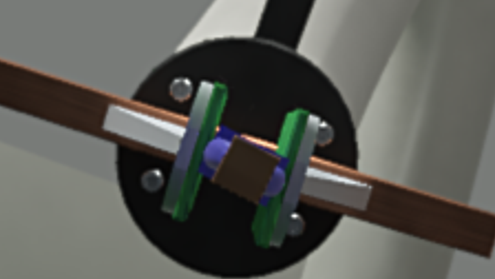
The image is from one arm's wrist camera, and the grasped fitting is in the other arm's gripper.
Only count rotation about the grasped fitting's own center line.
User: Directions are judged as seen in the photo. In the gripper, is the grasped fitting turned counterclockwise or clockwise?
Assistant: Clockwise
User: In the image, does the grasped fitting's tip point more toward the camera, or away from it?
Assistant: Toward
